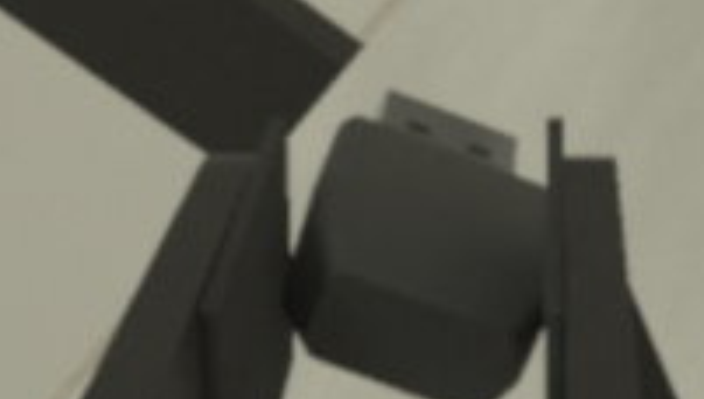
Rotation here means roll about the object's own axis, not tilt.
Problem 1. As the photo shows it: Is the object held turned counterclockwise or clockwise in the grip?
clockwise

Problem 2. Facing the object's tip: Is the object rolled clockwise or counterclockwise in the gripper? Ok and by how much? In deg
22° counterclockwise
